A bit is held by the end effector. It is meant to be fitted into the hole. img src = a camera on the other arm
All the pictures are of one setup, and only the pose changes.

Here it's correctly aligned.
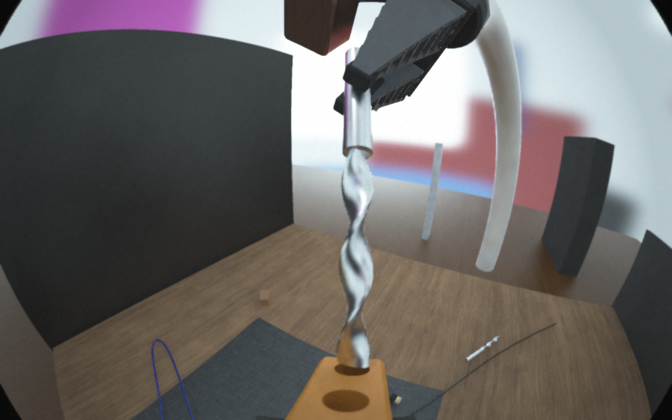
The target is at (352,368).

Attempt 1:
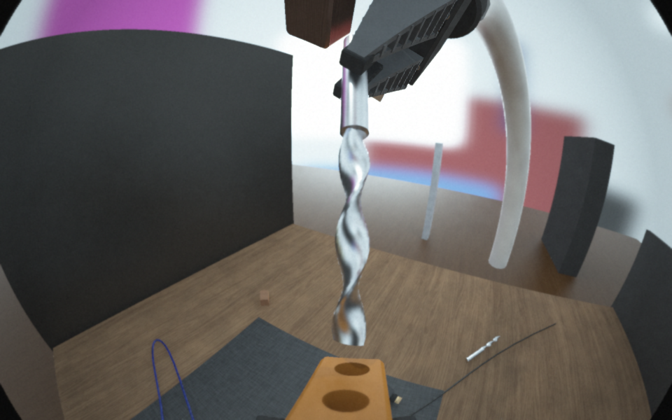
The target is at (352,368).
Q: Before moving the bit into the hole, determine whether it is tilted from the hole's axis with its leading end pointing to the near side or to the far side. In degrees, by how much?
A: far side, 1°
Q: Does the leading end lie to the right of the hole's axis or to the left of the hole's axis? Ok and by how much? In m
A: left, 0.0013 m
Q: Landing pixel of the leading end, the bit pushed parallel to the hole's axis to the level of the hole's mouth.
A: (346,368)
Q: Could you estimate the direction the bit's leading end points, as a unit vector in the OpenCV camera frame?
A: [-0.04, 0.97, -0.22]

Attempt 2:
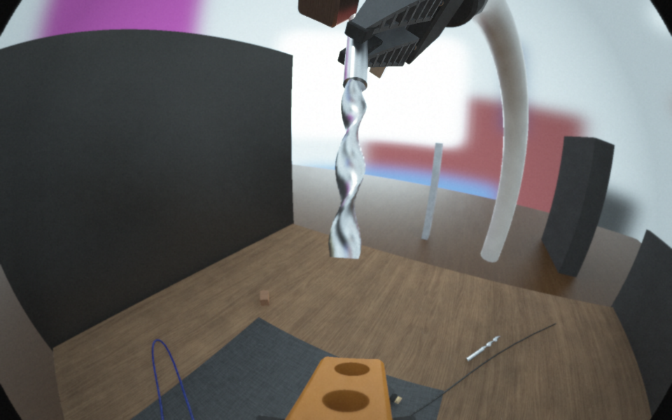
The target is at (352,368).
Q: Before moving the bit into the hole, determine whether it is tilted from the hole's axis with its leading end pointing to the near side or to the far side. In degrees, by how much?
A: far side, 2°
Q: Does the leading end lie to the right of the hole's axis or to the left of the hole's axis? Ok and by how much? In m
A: left, 0.0032 m
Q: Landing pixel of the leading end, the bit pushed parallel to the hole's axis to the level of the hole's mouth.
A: (339,363)
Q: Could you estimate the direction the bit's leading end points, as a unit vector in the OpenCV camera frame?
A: [-0.08, 0.97, -0.21]

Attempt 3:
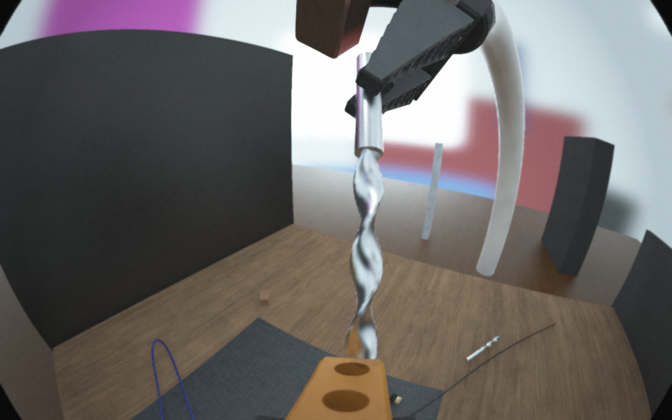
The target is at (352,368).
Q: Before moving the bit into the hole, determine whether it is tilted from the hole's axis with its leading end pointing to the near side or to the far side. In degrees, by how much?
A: near side, 1°
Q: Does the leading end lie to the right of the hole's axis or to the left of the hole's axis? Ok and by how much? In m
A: right, 0.0019 m
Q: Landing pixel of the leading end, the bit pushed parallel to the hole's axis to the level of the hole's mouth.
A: (359,365)
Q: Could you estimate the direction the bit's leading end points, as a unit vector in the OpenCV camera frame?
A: [-0.06, 0.97, -0.26]

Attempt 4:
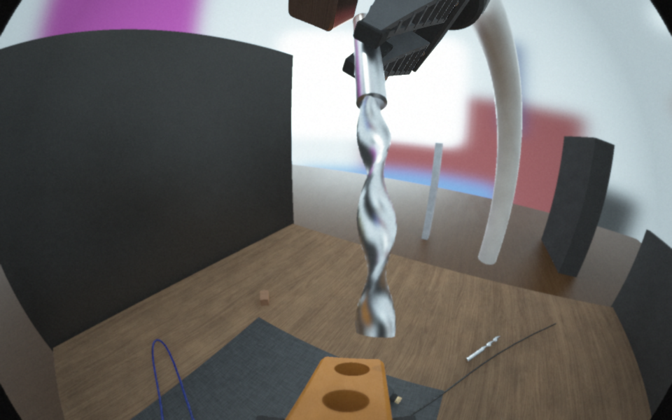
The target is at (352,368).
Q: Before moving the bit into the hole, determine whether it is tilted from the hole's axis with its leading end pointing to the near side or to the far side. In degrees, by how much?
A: far side, 1°
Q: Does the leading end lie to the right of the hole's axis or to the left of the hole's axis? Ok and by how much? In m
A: right, 0.0047 m
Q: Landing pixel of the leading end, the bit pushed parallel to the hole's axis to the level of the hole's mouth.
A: (371,383)
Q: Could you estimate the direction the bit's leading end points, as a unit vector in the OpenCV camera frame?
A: [-0.02, 0.97, -0.24]

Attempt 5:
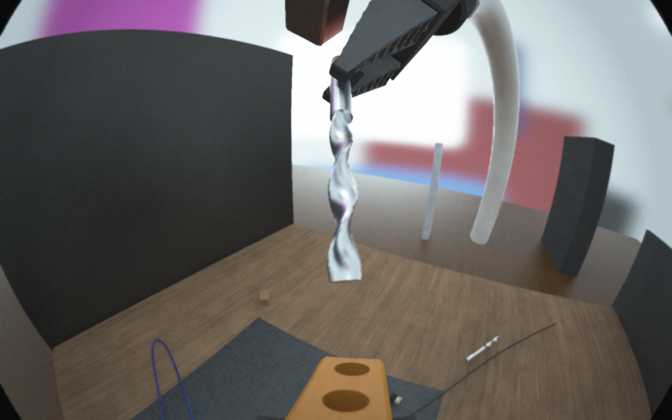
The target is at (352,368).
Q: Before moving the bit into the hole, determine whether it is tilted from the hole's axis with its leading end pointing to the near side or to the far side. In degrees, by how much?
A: near side, 12°
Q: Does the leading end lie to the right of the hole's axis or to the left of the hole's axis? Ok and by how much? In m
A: left, 0.0027 m
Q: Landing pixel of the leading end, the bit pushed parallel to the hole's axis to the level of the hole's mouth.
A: (341,368)
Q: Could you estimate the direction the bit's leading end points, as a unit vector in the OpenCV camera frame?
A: [0.00, 0.90, -0.44]

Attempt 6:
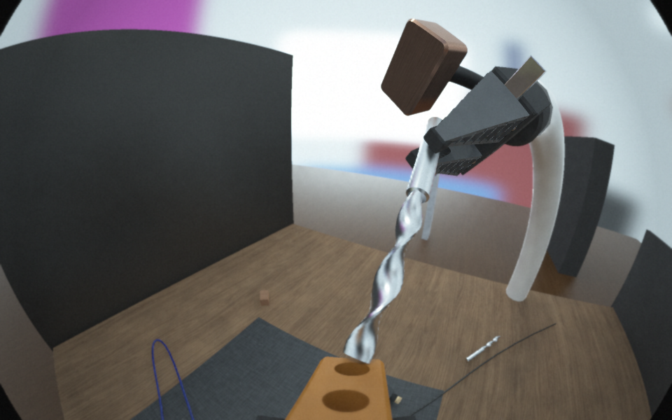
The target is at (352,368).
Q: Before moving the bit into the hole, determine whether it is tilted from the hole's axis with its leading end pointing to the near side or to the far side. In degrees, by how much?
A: near side, 16°
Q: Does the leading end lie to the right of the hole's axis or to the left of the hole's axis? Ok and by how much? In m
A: right, 0.0008 m
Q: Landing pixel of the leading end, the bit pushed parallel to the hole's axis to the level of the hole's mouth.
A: (355,362)
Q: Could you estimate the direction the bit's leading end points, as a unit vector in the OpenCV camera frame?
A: [-0.41, 0.80, -0.43]

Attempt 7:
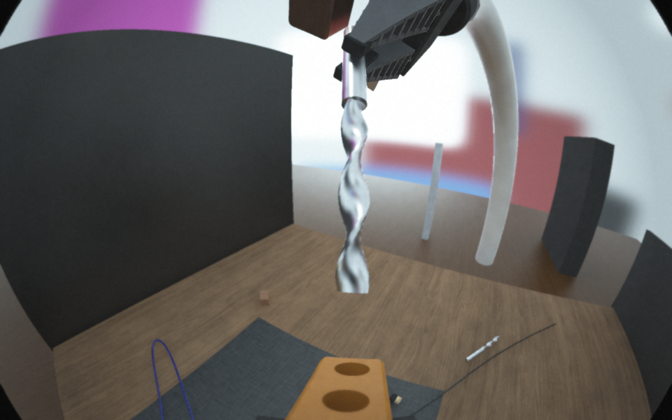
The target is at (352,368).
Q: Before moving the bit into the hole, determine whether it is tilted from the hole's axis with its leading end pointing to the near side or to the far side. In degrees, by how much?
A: 0°
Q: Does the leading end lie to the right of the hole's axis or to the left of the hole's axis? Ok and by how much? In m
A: left, 0.0009 m
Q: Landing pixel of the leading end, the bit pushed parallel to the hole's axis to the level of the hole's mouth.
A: (348,366)
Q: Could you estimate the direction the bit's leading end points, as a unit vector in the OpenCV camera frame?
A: [-0.03, 0.97, -0.25]
